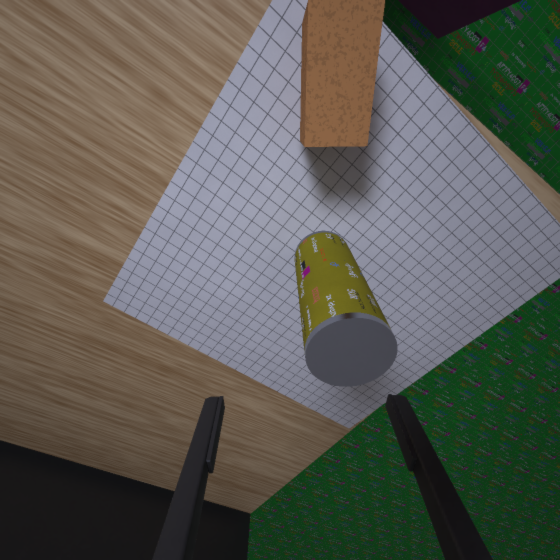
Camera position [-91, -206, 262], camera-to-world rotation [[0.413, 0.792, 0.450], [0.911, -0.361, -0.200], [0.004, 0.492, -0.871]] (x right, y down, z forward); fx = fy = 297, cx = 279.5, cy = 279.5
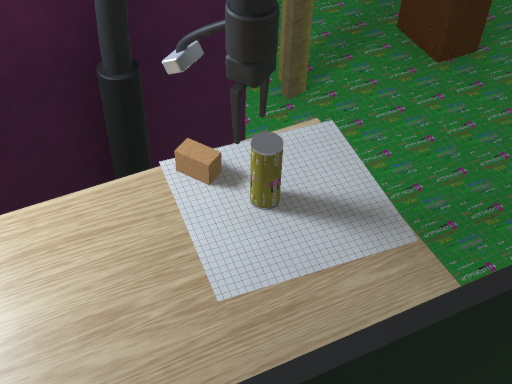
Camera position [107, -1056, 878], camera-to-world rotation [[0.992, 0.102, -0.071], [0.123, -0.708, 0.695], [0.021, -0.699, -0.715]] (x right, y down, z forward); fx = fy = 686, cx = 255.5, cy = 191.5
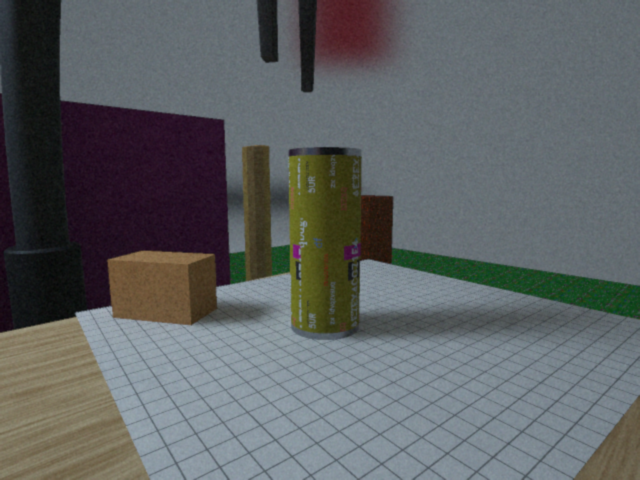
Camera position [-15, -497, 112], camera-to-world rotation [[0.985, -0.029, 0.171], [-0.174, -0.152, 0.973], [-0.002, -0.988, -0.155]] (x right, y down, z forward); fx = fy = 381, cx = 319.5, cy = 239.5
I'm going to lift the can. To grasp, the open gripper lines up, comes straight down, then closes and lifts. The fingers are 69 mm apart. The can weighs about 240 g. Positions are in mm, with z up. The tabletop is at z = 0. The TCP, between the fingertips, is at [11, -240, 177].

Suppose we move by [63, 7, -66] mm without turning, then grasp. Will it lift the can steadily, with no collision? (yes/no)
no

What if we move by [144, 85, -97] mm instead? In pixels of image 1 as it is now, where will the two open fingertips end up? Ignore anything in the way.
[409, 380] and [489, 379]

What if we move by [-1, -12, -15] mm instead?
[206, 380] and [350, 378]

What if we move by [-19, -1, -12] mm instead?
[205, 351] and [364, 350]

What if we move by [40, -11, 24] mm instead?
[239, 515] and [402, 514]
